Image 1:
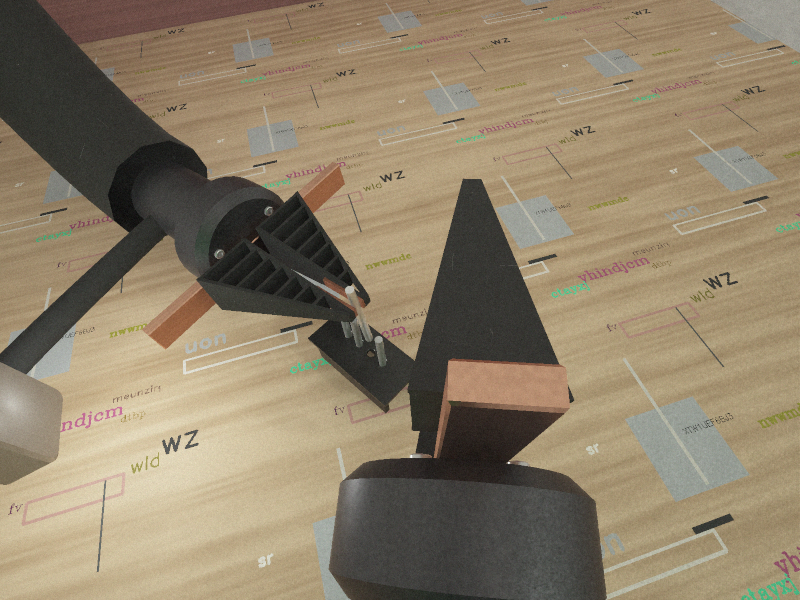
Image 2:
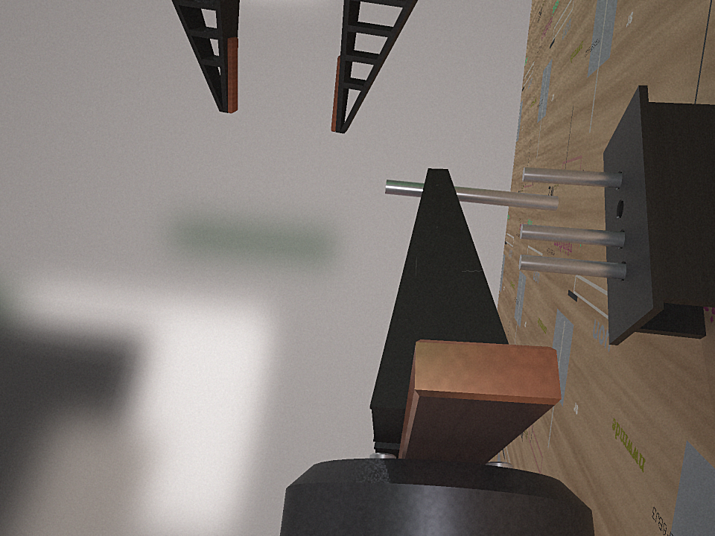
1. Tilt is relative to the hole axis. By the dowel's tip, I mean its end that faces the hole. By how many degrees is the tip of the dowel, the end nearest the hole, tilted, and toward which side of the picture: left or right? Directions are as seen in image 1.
4.7° to the right
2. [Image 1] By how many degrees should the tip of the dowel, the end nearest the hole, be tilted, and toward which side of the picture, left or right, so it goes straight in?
4.7° to the left
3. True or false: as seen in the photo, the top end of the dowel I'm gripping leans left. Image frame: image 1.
True
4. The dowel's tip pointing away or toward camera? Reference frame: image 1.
away
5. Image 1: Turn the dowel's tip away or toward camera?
toward
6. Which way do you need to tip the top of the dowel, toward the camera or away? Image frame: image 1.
away
